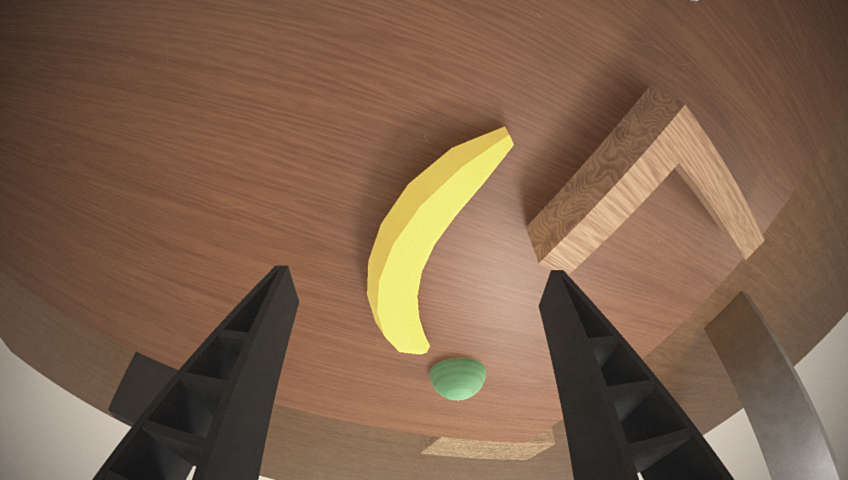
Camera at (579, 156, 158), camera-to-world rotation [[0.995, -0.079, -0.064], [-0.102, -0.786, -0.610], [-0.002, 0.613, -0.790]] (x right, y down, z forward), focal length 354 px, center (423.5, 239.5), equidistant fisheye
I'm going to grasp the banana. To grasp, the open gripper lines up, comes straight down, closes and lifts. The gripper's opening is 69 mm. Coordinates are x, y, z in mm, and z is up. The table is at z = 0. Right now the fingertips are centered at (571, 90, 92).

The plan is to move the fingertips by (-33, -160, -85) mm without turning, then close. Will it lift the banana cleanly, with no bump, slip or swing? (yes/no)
no
